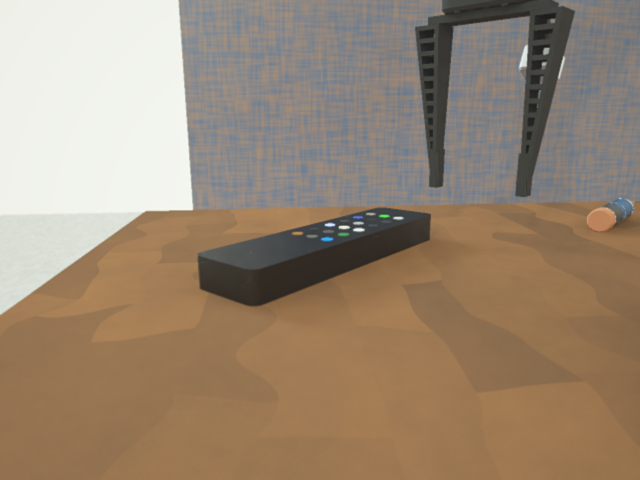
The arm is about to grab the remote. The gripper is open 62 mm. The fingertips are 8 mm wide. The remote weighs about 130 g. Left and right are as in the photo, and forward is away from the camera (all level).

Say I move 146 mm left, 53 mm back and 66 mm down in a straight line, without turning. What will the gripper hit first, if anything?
The remote
